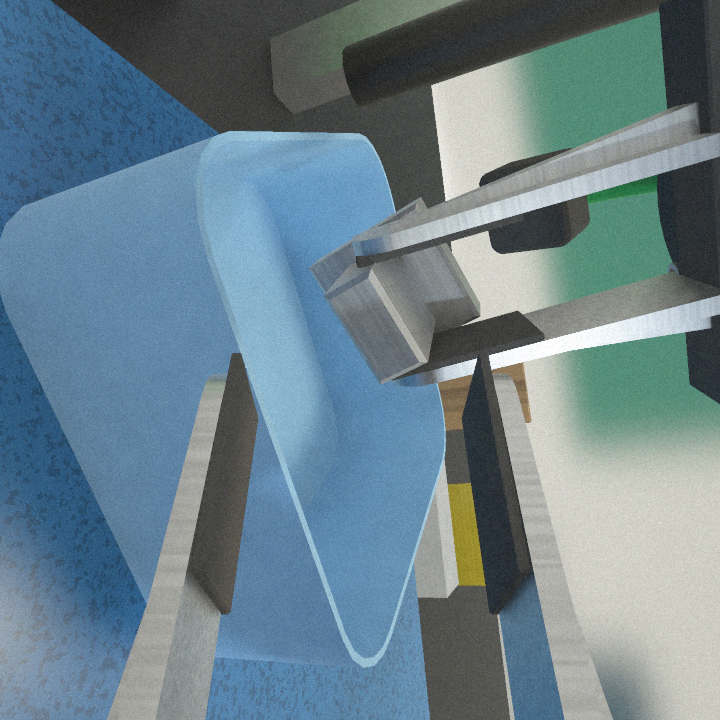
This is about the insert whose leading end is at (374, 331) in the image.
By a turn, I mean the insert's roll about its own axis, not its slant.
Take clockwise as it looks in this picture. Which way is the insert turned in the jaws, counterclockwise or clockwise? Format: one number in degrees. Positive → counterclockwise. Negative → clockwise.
16

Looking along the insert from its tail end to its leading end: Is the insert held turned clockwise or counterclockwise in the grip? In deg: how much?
16 deg clockwise
